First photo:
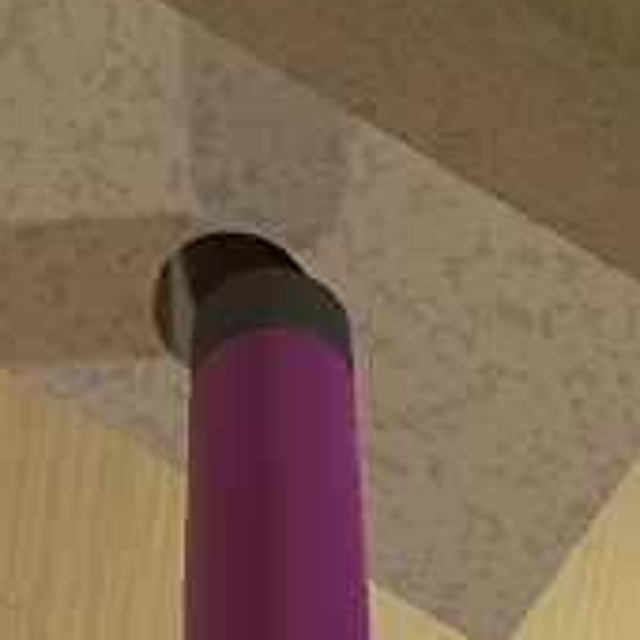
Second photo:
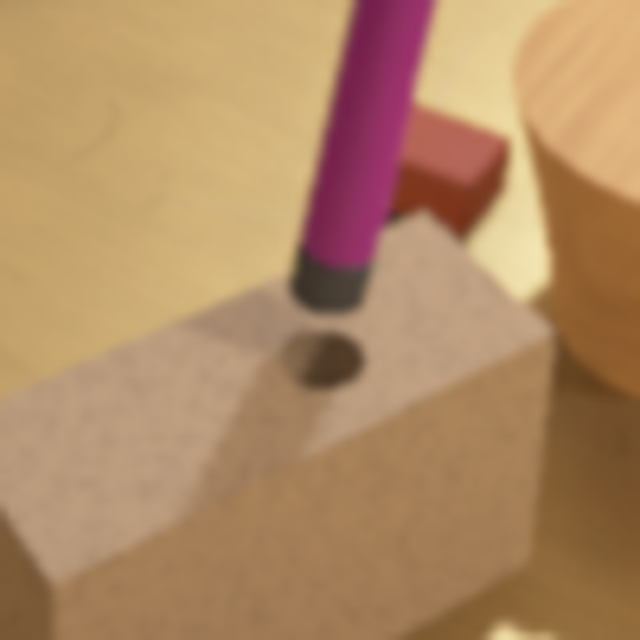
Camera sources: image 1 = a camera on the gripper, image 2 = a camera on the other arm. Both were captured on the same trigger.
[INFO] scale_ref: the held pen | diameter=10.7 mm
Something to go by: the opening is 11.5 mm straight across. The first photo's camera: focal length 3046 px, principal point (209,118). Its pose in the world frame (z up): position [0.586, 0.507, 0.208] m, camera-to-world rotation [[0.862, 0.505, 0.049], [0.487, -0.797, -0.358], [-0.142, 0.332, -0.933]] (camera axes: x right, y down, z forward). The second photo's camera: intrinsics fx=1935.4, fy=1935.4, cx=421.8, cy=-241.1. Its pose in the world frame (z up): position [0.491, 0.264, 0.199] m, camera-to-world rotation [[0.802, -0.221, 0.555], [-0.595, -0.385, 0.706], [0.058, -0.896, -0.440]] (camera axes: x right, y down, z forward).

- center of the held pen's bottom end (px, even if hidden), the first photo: (271,330)
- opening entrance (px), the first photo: (234,308)
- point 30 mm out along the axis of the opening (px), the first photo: (166,503)
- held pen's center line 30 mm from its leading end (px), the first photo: (275,587)
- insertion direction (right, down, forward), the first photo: [0.14, -0.33, 0.93]
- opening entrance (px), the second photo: (322,359)
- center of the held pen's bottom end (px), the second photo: (325,296)
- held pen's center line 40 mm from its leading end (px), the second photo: (385,37)
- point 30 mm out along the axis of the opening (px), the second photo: (331,177)
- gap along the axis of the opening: 7.2 mm
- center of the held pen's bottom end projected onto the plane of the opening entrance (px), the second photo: (323,338)
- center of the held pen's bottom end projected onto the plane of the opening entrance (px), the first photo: (283,289)

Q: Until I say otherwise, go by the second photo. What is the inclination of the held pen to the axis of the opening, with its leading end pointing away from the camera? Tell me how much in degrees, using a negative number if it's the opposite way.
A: -4.4

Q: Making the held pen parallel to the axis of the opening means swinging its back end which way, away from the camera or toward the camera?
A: toward

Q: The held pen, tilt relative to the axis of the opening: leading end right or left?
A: left

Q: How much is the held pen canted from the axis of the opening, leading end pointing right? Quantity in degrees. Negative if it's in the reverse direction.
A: -8.7

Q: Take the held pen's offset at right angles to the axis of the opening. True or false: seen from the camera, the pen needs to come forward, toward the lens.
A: True
